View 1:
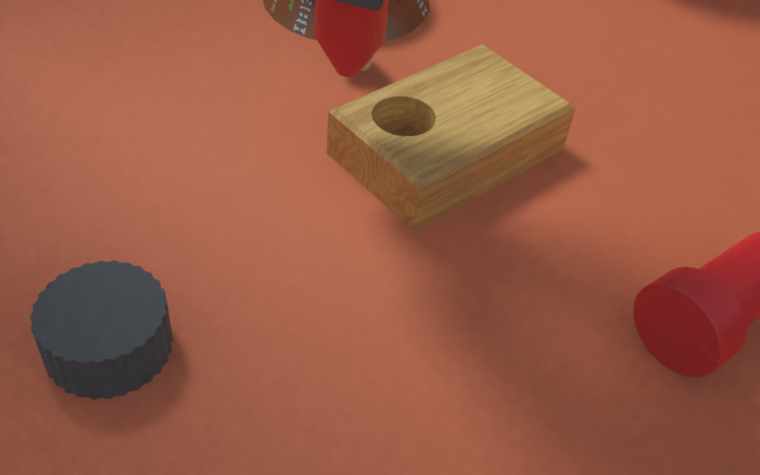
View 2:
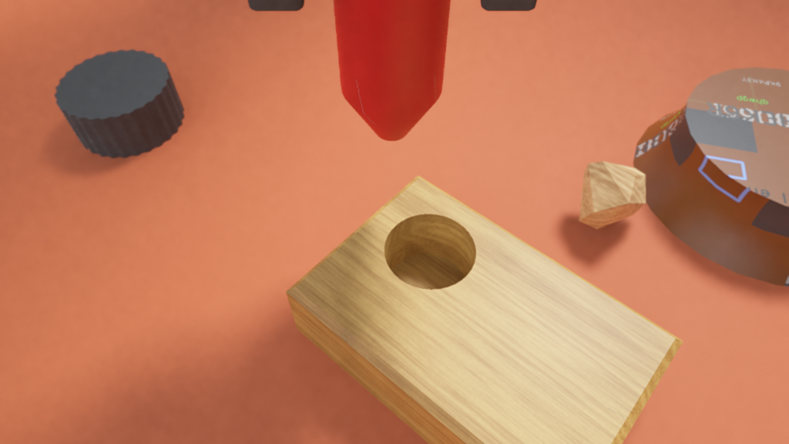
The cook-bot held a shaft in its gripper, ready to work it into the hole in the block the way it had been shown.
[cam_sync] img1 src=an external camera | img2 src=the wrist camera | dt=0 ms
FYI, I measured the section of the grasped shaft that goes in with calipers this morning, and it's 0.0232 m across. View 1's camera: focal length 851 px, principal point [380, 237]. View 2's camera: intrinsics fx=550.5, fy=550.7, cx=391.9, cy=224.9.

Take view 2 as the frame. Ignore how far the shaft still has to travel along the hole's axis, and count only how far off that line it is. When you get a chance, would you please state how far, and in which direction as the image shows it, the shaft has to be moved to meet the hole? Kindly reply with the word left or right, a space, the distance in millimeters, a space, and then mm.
right 10.8 mm

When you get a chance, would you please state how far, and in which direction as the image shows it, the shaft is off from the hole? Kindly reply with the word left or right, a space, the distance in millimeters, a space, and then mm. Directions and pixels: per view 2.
left 10.8 mm

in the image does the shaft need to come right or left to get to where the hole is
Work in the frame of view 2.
right

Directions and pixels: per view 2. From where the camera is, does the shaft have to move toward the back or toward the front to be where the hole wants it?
front

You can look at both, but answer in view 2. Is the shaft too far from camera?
Yes

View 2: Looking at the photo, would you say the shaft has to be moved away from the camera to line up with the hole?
No
